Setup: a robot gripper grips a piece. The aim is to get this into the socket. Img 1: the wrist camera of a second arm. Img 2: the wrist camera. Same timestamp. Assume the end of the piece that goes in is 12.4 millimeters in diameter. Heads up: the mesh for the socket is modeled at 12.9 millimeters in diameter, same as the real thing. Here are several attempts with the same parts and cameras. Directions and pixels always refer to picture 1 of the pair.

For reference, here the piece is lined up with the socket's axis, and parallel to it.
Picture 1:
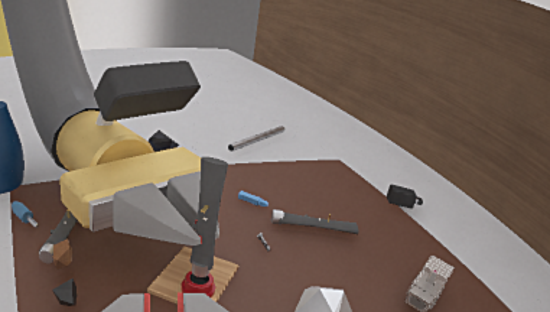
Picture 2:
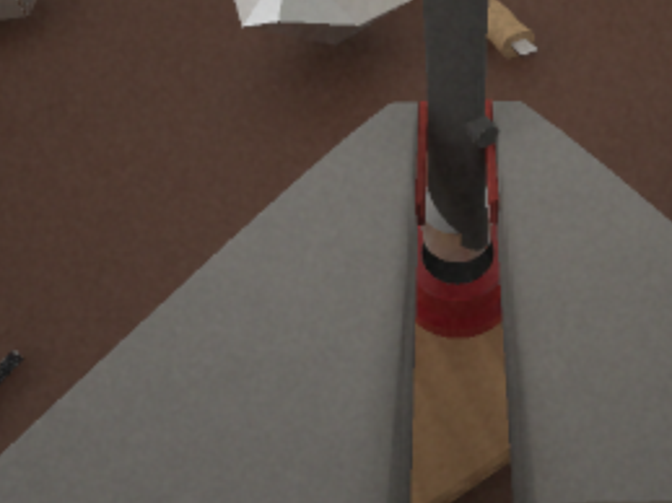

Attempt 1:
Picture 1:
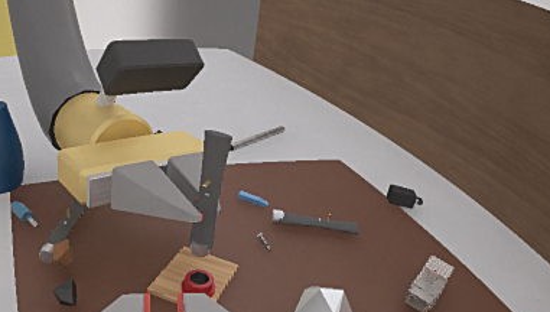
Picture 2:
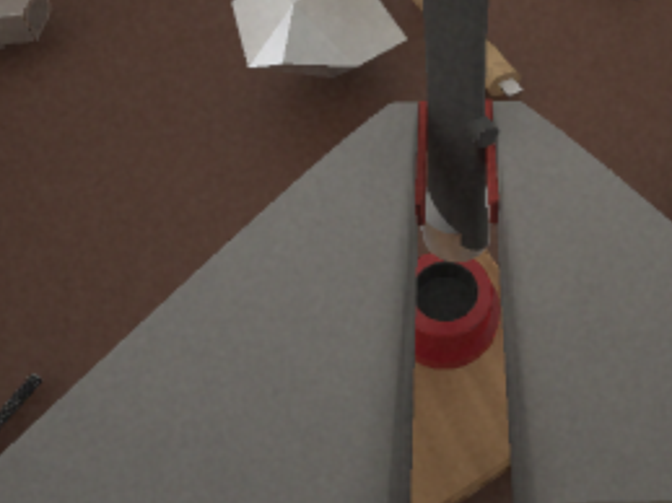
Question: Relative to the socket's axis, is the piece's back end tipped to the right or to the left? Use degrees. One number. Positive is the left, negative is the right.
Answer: -2

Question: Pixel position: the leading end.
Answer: [199, 251]

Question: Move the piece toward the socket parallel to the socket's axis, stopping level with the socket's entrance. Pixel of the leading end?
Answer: [196, 277]
